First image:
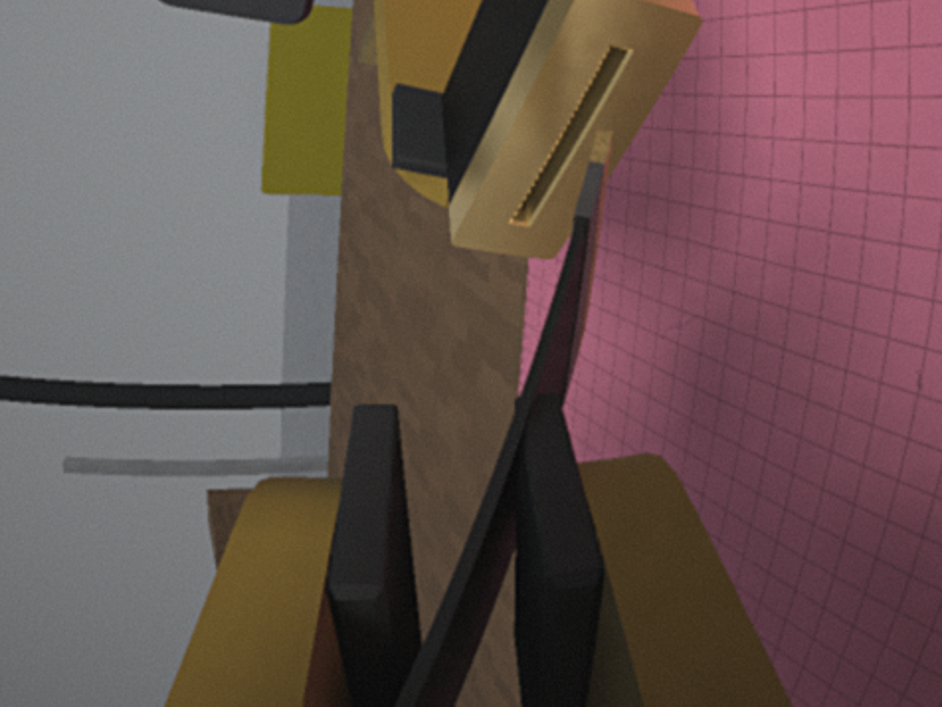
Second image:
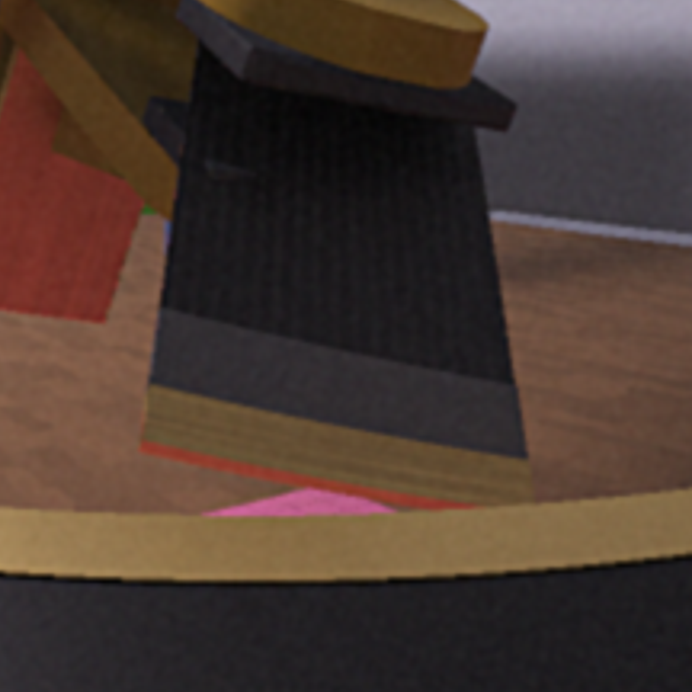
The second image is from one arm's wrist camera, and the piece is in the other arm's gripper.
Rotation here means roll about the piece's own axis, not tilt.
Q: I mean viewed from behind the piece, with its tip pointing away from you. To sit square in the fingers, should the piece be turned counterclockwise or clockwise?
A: counterclockwise
